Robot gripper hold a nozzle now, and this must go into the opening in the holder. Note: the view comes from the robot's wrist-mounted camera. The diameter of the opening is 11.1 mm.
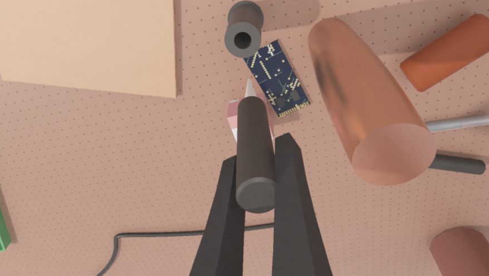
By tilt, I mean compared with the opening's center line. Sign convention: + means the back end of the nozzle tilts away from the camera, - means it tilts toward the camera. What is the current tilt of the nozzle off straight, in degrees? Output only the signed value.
-8
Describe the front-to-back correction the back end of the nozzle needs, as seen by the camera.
Leaning away from the camera
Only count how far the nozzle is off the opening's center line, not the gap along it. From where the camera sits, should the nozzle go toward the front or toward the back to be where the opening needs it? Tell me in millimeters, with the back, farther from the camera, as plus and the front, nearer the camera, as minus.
-21.2 mm
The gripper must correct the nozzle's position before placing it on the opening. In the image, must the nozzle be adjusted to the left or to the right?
To the left
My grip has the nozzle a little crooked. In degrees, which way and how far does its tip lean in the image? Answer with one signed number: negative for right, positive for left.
2°
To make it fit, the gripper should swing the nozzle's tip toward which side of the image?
Right
